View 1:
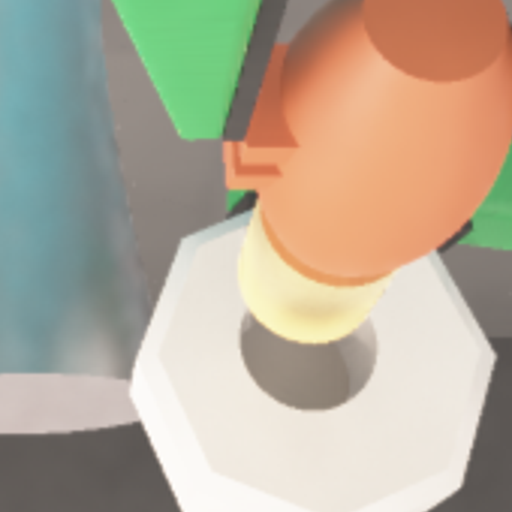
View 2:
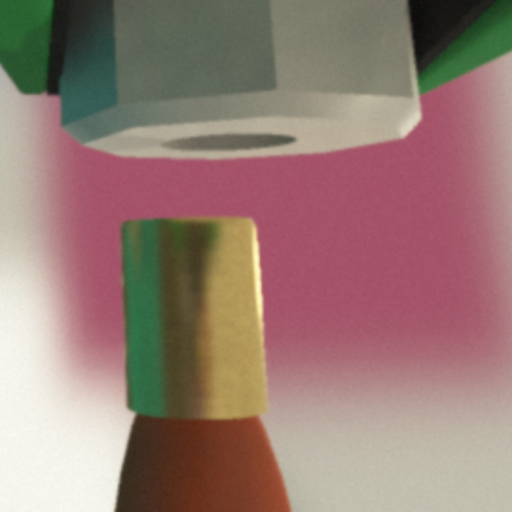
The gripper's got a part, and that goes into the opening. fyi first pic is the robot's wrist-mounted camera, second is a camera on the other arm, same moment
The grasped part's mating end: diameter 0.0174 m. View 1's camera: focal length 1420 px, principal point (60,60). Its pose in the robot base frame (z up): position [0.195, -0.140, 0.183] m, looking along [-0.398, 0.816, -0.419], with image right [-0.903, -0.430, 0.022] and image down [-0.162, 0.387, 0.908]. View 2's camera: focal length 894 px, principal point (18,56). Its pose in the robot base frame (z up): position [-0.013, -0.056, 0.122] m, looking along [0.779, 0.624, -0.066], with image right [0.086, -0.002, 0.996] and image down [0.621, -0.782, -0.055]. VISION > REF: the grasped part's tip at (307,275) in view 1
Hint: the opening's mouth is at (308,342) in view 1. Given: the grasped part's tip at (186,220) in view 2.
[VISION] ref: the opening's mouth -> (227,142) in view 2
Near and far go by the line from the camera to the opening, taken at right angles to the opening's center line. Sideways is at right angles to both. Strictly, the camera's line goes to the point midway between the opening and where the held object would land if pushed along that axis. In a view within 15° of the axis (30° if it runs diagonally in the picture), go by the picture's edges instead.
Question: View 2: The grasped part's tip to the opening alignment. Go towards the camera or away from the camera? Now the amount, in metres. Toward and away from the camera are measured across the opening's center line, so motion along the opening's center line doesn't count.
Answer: 0.0003 m towards
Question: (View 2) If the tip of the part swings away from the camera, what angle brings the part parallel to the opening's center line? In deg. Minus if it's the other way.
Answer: 0
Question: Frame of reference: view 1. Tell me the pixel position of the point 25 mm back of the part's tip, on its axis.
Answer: (342,204)
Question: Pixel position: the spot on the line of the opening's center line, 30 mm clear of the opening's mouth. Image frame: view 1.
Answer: (350,269)
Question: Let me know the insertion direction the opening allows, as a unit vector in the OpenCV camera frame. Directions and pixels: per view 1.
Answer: [0.00, 0.44, 0.90]
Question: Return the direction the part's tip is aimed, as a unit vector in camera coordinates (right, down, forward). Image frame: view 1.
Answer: [0.00, 0.44, 0.90]
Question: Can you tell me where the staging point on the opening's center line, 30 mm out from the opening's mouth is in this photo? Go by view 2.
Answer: (243,384)
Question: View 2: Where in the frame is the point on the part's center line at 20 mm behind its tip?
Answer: (194,382)
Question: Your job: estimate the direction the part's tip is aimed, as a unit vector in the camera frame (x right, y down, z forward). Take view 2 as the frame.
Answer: [-0.01, -0.97, 0.22]
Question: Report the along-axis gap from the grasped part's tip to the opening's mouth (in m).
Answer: 0.0099
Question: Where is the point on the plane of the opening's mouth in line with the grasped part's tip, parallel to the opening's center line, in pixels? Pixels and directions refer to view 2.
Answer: (182,144)
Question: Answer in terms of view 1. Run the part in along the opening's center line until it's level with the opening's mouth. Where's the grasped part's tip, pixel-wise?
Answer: (295,298)
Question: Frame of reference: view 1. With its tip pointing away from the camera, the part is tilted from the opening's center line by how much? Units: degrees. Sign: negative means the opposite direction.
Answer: 0
